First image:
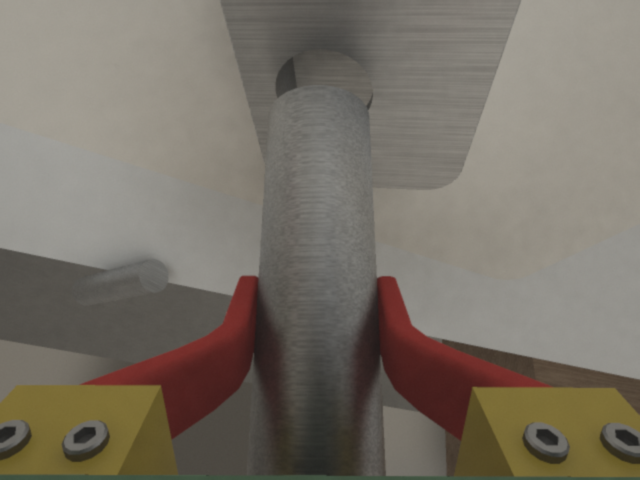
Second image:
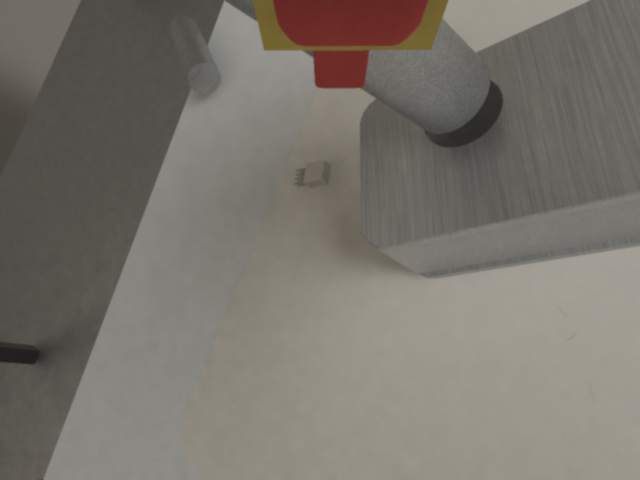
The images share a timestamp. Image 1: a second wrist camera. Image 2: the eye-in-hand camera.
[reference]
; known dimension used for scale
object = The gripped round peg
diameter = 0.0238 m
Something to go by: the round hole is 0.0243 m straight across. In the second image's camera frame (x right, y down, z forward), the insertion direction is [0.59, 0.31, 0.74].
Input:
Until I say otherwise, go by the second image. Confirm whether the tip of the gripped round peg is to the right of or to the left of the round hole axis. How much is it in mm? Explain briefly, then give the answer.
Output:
Tip at (449, 94), round hole at (460, 111)
Gap along the axis ≈ 9.2 mm
Pushed straight in, it lands at (460, 111)
Its miss has a component of 0.2 px to the left
Scale that way ≈ 3.58 px/mm
Offset = 0.2 / 3.58 = 0.1 mm
Answer: 0.1 mm left
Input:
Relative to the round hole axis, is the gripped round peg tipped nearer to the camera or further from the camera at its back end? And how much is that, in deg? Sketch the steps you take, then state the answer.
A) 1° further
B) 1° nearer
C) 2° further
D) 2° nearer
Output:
Tip at (449, 94)
20 mm back along its center line: (409, 61)
If it were straight, that would be at (421, 48)
The difference has a component of 2.2 px nearer to the camera
At about 2.65 px/mm, that's 2.2 / 2.65 = 0.8 mm
Its back end leans asin(0.8 / 20) = 2° that way, so its tip points further from the camera
Answer: D
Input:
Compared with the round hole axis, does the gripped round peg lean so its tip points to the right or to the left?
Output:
Right
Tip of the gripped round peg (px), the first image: (318, 120)
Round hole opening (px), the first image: (323, 94)
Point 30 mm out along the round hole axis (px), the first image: (307, 190)
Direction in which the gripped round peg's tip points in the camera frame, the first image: [0.00, -0.94, 0.35]
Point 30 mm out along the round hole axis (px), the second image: (421, 46)
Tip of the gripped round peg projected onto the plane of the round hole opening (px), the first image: (323, 94)
